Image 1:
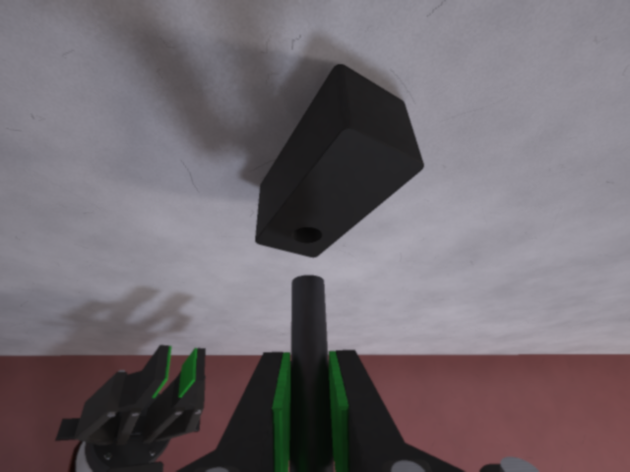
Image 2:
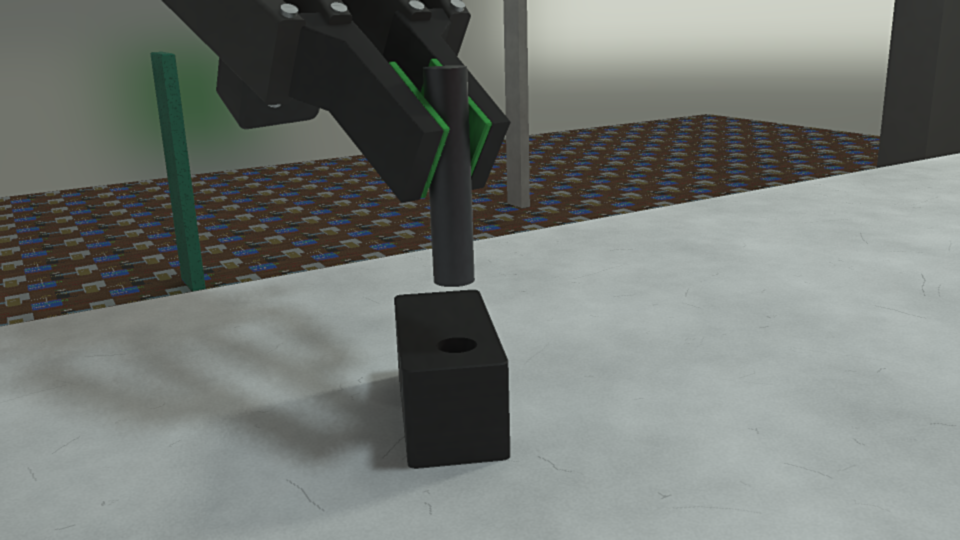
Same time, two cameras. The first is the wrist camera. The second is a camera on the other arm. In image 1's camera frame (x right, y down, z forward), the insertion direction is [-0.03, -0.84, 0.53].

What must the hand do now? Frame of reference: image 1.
It's lined up and straight, so slide it straight in.
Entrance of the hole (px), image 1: (307, 235)
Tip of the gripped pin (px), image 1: (308, 281)
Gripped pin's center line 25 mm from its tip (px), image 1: (309, 355)
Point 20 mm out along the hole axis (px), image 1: (308, 282)
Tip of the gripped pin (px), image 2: (454, 280)
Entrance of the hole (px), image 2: (456, 345)
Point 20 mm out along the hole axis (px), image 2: (454, 279)
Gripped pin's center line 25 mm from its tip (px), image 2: (450, 194)
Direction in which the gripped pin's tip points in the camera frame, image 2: [0.03, 0.96, 0.28]
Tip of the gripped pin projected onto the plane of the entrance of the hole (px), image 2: (456, 345)
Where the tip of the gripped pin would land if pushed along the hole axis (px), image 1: (307, 235)

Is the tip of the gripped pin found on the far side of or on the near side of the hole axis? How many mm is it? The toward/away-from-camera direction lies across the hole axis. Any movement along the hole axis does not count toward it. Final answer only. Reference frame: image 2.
0 mm
